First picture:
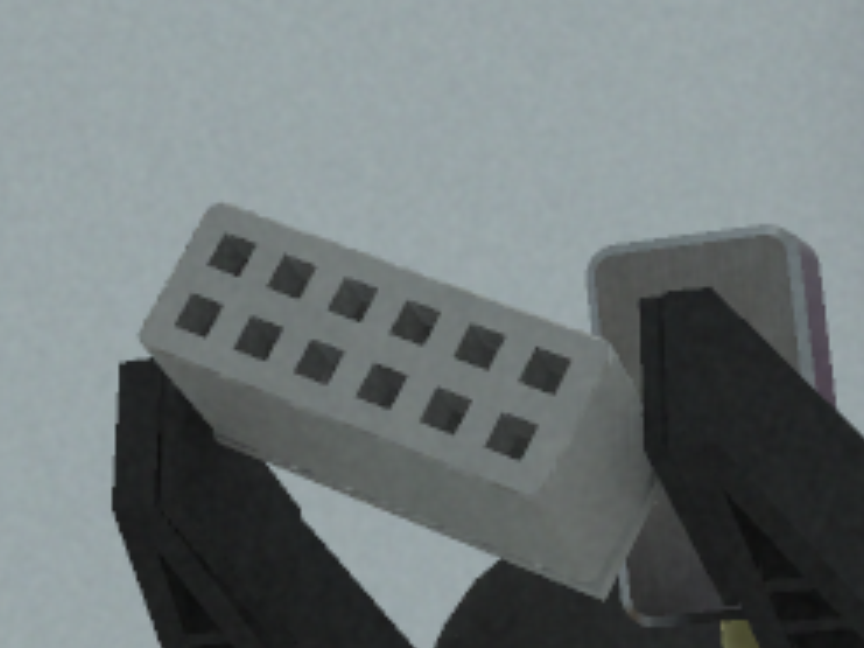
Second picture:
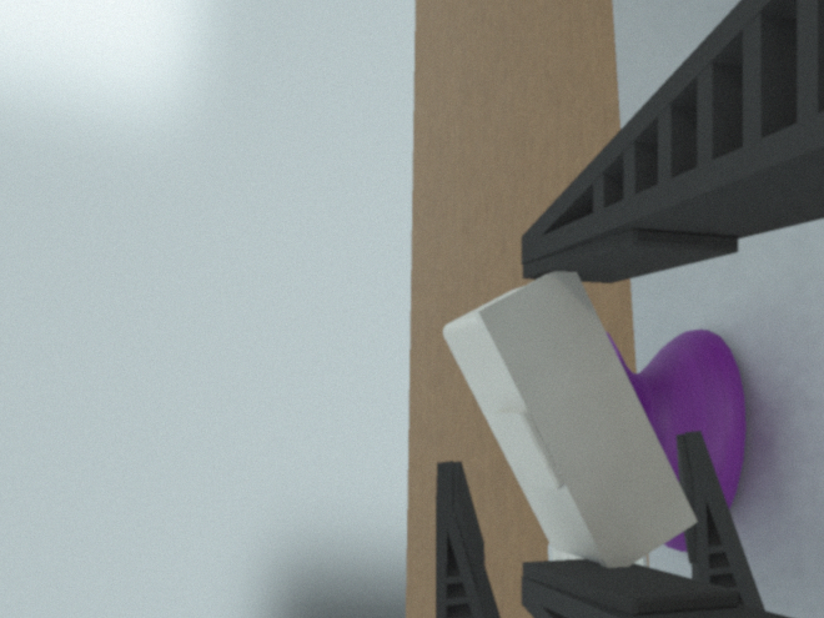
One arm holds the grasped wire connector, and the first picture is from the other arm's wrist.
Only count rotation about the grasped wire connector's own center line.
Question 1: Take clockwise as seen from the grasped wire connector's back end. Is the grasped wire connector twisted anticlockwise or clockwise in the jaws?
anticlockwise
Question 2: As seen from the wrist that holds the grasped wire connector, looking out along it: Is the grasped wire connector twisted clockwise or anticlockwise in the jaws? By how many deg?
28° anticlockwise
